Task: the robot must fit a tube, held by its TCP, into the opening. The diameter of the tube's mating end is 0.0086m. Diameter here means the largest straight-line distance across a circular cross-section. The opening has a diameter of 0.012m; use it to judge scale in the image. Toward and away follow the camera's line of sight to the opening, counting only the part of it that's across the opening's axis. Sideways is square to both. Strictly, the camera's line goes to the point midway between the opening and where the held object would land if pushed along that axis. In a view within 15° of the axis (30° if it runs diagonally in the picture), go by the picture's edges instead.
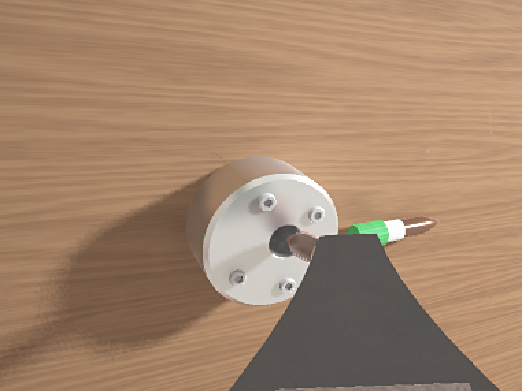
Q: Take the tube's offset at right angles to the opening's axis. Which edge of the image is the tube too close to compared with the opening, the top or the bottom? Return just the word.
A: top
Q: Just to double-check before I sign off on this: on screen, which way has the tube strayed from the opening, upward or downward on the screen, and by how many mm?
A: Upward, 1.7 mm
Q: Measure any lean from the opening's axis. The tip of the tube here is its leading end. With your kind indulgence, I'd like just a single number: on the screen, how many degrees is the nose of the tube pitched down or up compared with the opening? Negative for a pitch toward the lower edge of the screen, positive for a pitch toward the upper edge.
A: -10°
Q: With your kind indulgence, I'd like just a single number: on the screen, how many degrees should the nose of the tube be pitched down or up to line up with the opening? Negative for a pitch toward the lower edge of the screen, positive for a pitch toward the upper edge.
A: +10°
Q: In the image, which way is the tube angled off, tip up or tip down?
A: Tip down
